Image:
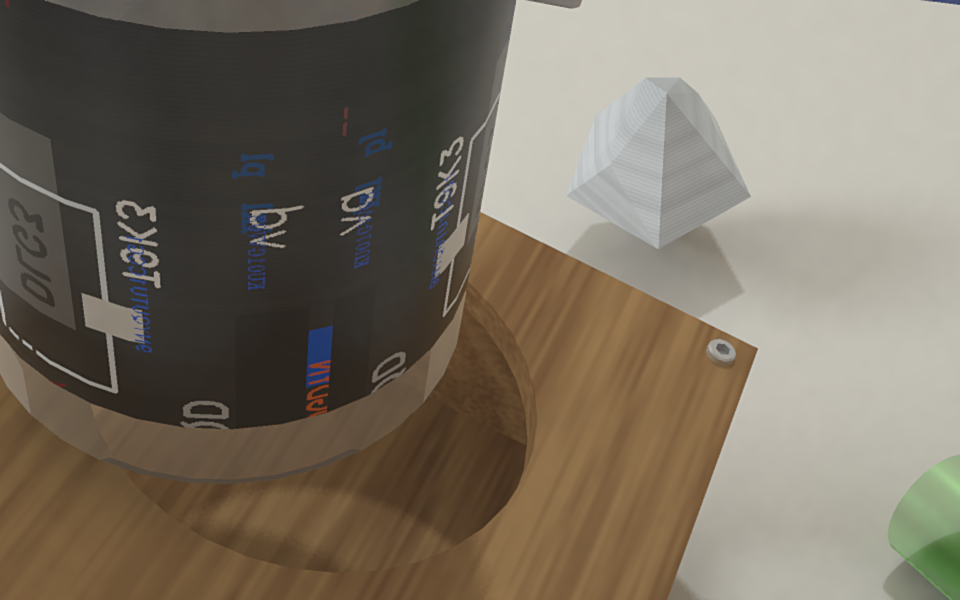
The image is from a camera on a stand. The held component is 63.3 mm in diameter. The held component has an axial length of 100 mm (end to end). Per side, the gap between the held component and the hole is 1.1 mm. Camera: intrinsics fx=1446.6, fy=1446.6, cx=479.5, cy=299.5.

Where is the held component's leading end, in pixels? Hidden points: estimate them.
[229, 297]
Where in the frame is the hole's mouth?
[320, 375]
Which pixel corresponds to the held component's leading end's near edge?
[177, 476]
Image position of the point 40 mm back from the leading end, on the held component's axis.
[226, 68]
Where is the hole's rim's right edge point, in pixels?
[536, 429]
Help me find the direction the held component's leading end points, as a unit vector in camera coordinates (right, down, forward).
[-0.12, 0.66, 0.74]
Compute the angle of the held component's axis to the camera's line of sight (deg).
41.3°
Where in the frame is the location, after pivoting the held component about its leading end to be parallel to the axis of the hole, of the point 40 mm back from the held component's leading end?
[278, 70]
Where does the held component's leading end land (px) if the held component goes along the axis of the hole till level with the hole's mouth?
[215, 358]
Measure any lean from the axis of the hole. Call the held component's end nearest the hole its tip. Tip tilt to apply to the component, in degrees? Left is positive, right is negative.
+8.3°
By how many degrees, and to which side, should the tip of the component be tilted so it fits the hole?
8.3° to the left
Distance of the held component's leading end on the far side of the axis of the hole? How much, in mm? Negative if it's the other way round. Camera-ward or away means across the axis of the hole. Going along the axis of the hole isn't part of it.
-1.7
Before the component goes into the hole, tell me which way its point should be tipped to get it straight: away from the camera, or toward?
Toward
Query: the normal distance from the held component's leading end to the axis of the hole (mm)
15.0 mm
